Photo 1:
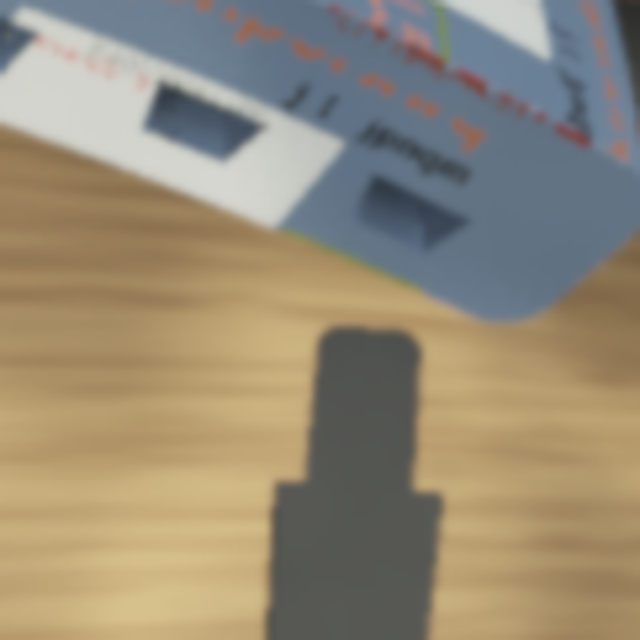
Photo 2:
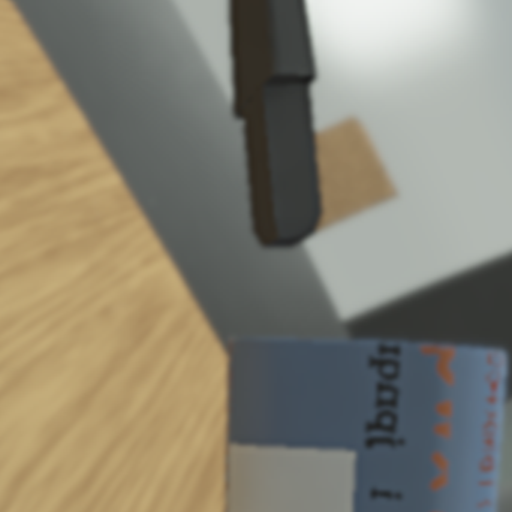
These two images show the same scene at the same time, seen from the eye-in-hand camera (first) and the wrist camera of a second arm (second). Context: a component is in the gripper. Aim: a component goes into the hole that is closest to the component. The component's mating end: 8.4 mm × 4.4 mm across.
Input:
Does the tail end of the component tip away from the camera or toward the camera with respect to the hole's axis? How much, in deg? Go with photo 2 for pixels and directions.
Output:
away, 2°
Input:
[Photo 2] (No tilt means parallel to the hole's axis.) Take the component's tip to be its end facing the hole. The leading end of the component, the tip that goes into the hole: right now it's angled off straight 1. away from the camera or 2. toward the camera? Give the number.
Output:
2
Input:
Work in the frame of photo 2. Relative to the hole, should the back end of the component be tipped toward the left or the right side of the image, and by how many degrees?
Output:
Toward the right side, 7 degrees
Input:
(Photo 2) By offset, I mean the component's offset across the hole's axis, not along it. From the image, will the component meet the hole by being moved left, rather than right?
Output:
No
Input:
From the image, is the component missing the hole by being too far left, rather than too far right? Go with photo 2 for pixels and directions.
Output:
Yes
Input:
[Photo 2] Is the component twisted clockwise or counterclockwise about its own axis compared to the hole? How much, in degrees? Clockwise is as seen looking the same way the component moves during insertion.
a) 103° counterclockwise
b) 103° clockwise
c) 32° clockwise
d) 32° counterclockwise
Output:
d
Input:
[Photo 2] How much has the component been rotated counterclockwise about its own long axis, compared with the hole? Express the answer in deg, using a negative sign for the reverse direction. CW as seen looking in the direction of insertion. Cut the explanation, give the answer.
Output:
32
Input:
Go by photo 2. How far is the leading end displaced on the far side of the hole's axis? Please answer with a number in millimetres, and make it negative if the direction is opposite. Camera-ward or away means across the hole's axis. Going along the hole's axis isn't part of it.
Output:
1.2
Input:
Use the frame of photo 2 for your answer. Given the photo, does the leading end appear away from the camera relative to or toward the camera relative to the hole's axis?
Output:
away
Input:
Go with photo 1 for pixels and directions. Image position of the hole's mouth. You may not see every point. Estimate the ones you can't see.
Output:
[405, 217]
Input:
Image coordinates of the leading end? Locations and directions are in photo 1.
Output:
[370, 338]
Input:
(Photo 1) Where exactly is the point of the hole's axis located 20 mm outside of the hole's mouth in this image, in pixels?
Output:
[414, 399]
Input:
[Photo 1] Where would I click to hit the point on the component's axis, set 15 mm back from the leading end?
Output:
[358, 497]
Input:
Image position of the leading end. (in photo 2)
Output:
[286, 242]
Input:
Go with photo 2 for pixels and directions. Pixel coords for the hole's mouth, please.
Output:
[334, 347]
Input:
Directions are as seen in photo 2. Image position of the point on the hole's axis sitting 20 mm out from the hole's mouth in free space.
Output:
[343, 145]
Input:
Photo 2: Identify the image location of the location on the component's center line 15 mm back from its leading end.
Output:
[273, 101]
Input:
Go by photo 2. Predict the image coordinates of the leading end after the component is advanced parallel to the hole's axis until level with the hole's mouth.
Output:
[282, 345]
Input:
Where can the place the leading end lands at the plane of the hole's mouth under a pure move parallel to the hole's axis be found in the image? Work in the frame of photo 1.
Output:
[367, 251]
